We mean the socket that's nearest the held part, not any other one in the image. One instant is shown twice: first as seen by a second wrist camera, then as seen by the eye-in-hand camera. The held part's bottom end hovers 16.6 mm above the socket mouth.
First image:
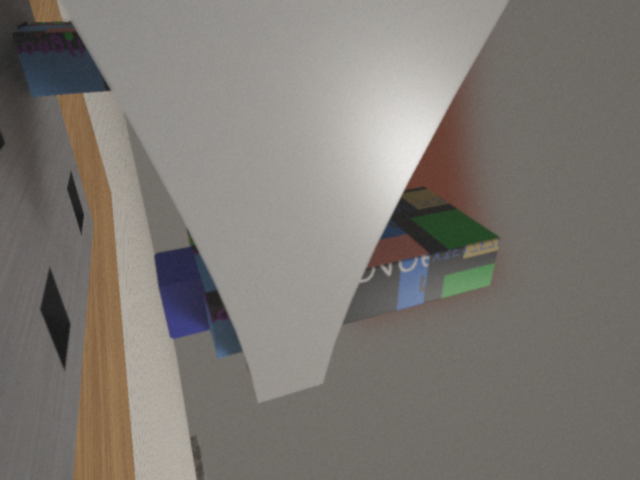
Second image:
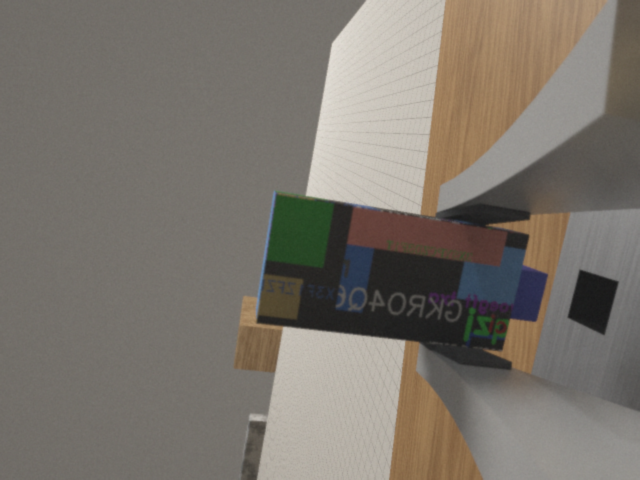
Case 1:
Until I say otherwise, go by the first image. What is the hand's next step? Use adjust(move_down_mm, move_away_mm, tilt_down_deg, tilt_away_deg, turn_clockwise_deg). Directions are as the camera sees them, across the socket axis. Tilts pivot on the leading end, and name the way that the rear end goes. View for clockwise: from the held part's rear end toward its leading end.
adjust(-0.1, 0.0, 0, 0, 0)
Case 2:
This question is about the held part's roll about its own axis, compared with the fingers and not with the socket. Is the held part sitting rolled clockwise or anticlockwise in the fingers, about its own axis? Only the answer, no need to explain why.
clockwise
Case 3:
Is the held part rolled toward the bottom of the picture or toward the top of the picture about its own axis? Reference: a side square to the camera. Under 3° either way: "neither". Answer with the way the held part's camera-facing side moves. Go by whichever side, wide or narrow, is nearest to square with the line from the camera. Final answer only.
down
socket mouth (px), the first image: [57, 317]
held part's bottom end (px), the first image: [161, 295]
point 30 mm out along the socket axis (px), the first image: [236, 279]
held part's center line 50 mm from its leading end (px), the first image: [407, 242]
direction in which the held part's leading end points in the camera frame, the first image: [-0.93, 0.19, -0.31]
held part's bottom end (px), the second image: [528, 291]
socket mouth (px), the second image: [591, 300]
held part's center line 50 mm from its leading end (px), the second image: [319, 262]
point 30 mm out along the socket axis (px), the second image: [475, 284]
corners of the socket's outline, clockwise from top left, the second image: [579, 269], [619, 281], [604, 335], [567, 317]
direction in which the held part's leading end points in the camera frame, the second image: [0.98, 0.14, 0.17]
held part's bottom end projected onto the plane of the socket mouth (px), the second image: [591, 300]
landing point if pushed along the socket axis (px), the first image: [57, 318]
